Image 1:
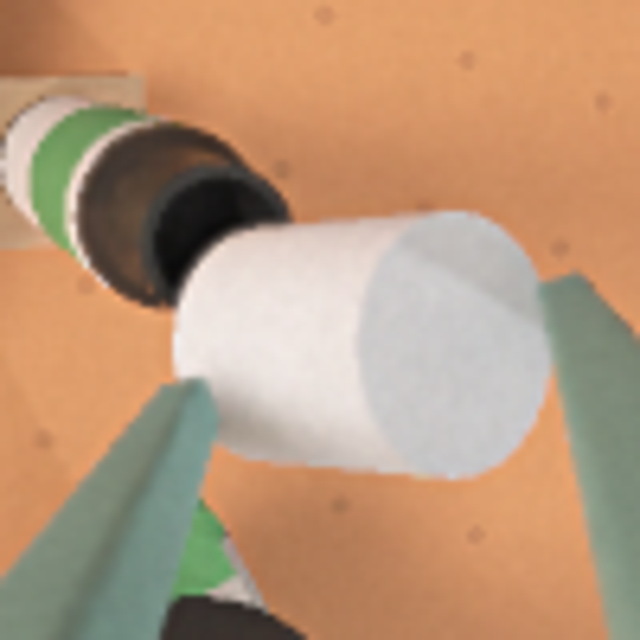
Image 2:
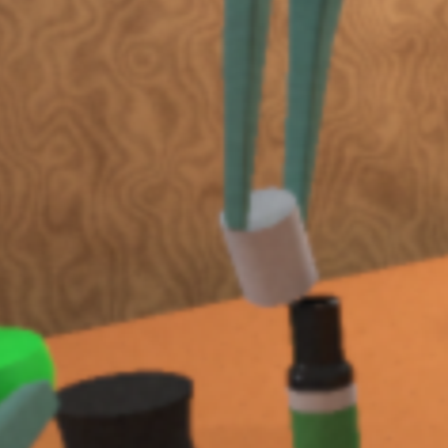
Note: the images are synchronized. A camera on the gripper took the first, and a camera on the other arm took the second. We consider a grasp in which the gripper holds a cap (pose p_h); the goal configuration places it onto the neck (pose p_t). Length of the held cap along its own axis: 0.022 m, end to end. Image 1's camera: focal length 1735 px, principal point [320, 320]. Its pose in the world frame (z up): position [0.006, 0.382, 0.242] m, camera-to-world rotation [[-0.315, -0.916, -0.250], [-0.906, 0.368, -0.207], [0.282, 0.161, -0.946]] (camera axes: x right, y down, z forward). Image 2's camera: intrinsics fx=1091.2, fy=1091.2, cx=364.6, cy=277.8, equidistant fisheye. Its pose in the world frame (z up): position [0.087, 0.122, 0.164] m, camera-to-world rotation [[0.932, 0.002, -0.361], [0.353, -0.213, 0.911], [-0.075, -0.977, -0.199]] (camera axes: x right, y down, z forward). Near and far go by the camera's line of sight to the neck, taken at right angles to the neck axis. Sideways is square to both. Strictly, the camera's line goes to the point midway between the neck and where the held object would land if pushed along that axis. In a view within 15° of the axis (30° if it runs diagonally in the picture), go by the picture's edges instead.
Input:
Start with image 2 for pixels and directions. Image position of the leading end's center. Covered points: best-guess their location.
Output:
[280, 284]
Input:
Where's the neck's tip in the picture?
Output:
[313, 299]
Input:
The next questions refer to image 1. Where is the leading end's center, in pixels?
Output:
[269, 344]
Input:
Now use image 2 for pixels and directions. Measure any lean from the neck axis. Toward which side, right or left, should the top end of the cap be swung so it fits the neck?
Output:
right
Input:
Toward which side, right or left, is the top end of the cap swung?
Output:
left
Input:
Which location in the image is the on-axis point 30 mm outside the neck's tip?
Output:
[303, 177]
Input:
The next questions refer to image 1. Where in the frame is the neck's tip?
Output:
[218, 242]
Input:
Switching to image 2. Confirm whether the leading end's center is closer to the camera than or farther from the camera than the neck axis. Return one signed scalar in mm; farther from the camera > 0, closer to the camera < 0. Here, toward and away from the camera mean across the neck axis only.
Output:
3.2
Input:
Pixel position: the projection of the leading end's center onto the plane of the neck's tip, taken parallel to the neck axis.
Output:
[281, 300]
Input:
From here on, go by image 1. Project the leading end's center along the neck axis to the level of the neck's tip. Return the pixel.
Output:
[257, 336]
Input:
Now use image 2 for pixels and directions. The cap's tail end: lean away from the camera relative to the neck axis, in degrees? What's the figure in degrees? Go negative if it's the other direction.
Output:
-22
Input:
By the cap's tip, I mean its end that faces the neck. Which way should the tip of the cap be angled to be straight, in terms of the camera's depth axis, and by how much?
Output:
Toward the camera, 22°
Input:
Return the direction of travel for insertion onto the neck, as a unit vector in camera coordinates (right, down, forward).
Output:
[0.08, 0.98, 0.20]
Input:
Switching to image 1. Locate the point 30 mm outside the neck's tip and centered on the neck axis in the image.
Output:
[324, 298]
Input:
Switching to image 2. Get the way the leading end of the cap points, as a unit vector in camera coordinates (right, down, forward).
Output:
[0.21, 0.81, 0.56]
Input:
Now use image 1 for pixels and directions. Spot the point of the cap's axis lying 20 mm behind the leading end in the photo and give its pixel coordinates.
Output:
[438, 344]
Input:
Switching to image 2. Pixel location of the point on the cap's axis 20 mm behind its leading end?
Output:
[259, 216]
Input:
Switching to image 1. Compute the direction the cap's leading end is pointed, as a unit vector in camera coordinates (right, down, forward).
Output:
[-0.62, 0.01, 0.78]
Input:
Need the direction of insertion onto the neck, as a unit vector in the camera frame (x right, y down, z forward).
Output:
[-0.28, -0.16, 0.95]
